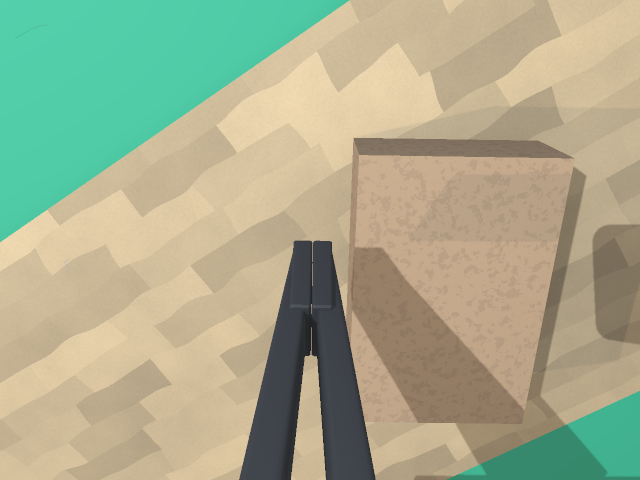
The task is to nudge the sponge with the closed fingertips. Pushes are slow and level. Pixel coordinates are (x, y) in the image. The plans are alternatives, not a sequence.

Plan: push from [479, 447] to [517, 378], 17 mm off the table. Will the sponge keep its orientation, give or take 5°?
No

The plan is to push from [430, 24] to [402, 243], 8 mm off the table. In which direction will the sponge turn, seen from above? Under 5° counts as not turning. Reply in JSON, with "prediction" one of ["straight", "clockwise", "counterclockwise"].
{"prediction": "counterclockwise"}

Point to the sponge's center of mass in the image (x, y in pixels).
[440, 285]

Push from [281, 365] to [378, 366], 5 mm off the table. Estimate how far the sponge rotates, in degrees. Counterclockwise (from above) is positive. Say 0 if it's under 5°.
14
